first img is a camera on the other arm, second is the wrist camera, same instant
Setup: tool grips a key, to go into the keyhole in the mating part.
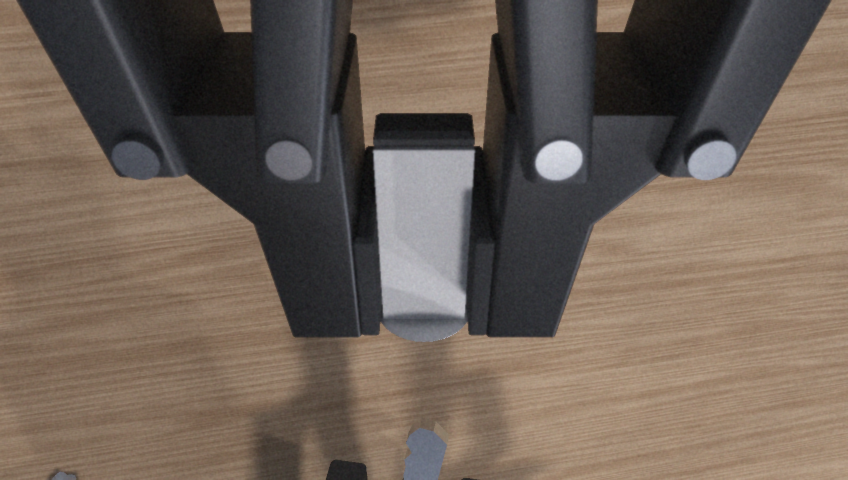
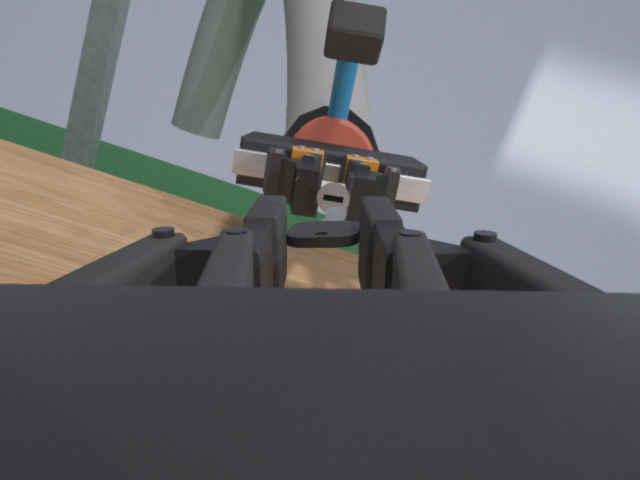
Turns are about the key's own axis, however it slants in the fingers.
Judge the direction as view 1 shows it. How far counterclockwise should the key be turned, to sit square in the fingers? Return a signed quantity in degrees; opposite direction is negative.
3
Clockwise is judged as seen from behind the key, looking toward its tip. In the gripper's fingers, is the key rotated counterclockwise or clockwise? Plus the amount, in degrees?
counterclockwise, 3°
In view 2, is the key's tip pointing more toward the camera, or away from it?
away
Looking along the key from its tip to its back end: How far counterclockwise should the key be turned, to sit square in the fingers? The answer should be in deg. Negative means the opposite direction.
3
